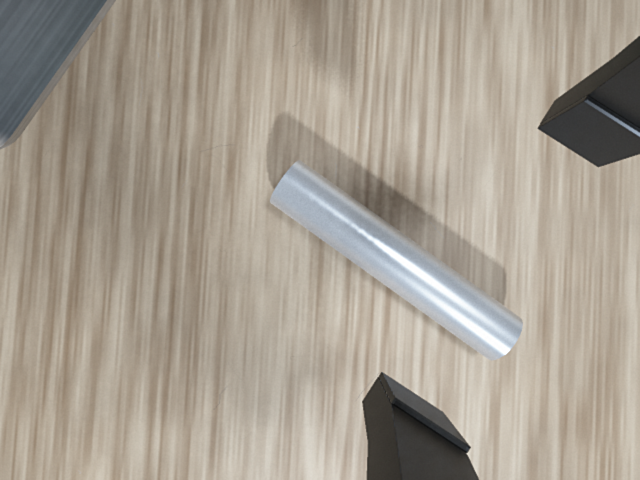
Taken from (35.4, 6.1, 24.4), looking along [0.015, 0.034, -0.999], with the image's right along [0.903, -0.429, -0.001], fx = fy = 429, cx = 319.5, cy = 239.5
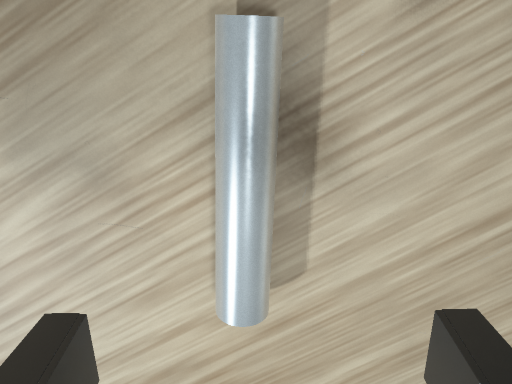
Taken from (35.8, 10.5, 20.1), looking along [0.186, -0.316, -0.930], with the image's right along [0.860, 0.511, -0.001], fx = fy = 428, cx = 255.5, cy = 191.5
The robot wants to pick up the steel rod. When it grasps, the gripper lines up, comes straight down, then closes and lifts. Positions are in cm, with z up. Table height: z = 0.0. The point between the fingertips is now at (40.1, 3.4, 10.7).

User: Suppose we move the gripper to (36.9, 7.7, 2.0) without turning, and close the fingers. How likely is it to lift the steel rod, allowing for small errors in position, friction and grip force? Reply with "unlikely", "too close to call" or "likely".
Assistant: unlikely

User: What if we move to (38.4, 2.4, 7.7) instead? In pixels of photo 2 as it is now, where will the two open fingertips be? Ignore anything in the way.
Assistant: (67, 286) and (337, 283)
